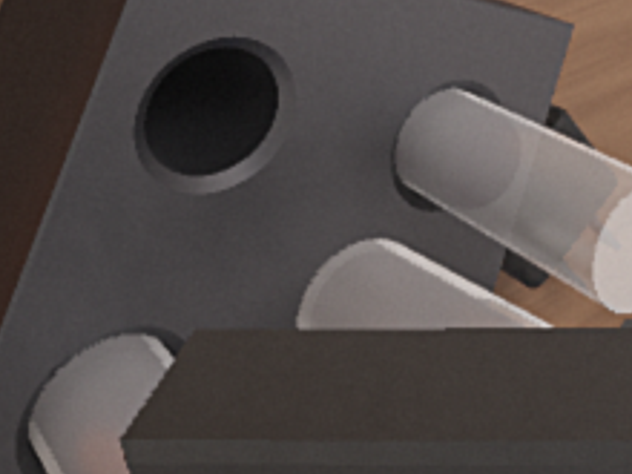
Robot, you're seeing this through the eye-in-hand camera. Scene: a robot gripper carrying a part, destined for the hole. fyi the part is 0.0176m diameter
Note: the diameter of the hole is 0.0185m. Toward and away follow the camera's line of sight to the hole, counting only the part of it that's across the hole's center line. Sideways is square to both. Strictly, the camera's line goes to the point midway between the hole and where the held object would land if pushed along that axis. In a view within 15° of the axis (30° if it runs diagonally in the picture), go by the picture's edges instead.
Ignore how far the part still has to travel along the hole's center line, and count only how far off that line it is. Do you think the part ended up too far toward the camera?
No

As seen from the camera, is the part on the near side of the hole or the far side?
far

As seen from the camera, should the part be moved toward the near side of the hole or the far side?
near

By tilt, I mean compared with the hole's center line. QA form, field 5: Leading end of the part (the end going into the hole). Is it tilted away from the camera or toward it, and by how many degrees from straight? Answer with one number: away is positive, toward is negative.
6°

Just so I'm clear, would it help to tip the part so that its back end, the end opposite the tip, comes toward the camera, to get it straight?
No

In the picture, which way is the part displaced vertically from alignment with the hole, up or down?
Down
